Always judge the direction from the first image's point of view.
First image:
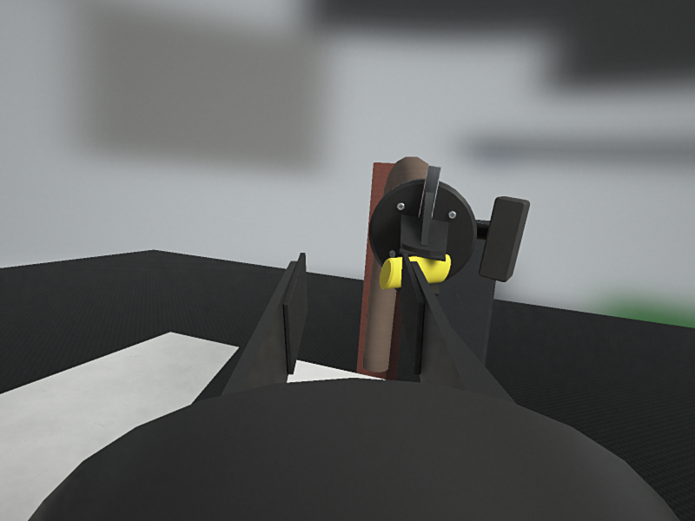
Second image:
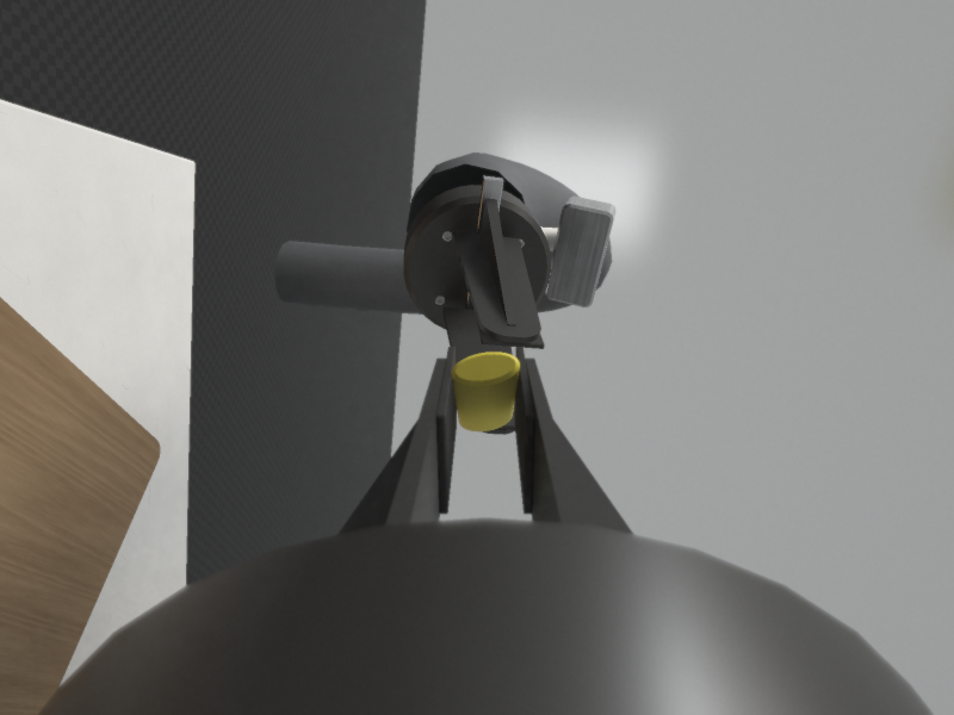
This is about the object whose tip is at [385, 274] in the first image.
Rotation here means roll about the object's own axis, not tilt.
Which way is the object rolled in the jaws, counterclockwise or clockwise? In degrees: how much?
Clockwise, 10.0°

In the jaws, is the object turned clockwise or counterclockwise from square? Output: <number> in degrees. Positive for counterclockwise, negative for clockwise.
-10.0

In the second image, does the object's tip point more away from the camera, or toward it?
Away
